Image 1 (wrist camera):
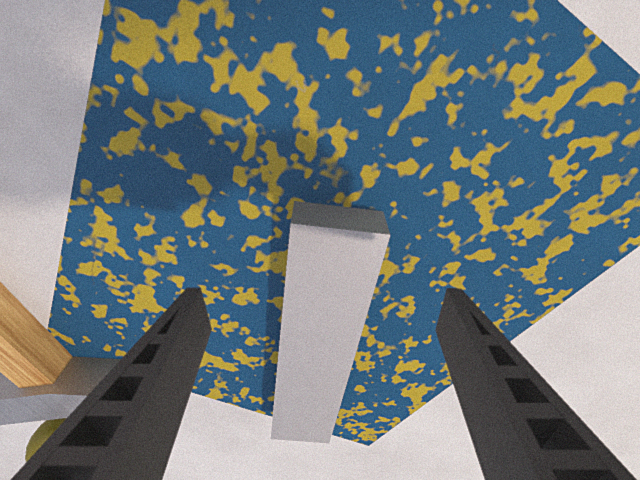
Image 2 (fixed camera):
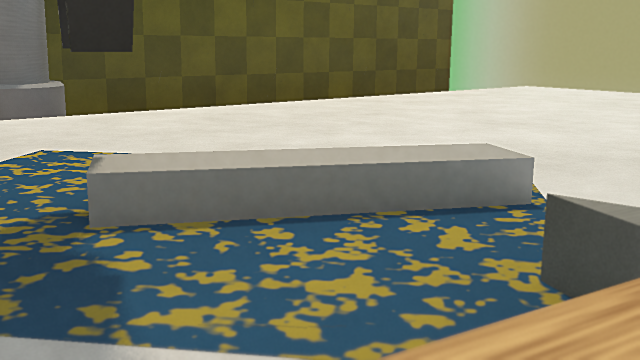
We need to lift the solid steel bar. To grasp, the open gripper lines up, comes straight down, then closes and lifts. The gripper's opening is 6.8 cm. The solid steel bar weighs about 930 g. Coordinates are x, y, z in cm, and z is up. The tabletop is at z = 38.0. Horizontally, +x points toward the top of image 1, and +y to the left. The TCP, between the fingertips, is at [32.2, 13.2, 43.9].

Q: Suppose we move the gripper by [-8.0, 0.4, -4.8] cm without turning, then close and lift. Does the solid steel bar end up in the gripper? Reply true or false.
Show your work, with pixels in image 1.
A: Open fingertips: [252, 350] and [378, 351]
Their height above the table: 1.1 cm
Way in: clear.
The fingers overlap it by 0.8 cm from their tips.
Width at the pads: 4.0 cm
Once gripped, the pads press on it about 5° from head-on.
Weight: about 930 g
Center of mass: [315, 348], 0.1 cm horizontally from the middle of where it's gripped
The pads can hold that.
Answer: true

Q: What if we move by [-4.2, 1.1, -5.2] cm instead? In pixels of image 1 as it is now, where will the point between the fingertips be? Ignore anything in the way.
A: [299, 292]

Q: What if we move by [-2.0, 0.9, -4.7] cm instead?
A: [303, 263]

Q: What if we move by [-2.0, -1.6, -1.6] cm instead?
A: [366, 317]

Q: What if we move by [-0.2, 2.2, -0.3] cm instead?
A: [251, 307]

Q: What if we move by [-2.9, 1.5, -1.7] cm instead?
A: [283, 331]

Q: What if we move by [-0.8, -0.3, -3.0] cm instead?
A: [332, 265]

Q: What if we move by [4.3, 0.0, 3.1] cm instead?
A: [324, 257]
